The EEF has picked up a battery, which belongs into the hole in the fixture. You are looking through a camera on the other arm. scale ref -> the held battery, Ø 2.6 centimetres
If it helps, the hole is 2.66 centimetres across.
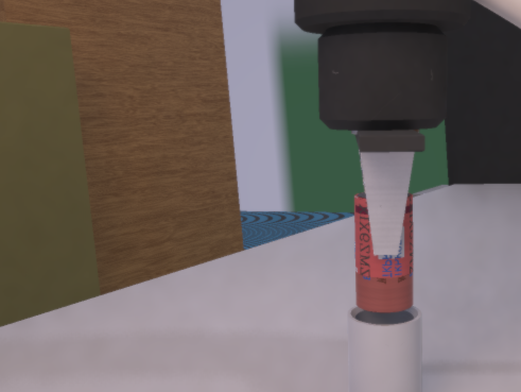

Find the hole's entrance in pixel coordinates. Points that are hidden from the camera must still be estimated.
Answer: (384, 312)
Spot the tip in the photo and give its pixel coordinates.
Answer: (384, 303)
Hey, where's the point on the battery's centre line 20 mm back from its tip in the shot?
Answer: (384, 260)
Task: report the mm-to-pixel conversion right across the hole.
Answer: 2.2
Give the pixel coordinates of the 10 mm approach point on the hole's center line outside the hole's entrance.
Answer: (384, 291)
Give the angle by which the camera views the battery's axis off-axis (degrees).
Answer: 72 degrees
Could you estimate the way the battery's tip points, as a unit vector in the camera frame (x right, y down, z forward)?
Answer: [0.02, 0.99, 0.14]
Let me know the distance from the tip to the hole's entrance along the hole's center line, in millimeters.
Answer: 4.2 mm
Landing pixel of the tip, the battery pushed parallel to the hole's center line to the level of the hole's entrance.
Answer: (384, 312)
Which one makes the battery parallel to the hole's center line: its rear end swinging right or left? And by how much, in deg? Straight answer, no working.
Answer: 0 degrees
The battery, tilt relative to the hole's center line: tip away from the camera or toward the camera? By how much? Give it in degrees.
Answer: 0 degrees
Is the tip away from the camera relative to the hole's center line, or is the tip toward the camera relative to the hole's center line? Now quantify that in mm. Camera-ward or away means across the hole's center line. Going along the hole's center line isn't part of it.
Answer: Away, 0.2 mm
